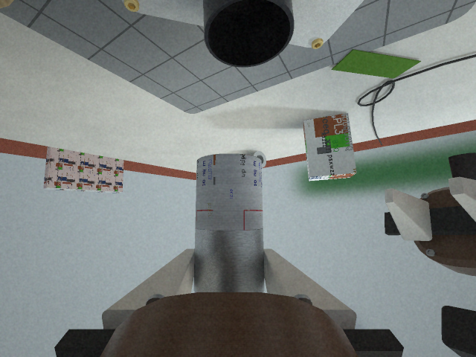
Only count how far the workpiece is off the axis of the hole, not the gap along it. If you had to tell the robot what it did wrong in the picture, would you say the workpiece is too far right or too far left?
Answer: I'd say it's too far left.

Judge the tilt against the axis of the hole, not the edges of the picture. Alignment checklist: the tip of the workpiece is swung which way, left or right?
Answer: right

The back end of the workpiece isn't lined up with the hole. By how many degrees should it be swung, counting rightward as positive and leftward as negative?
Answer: +3°

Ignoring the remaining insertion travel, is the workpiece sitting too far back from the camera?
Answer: Yes.

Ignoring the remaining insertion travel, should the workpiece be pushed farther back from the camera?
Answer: No.
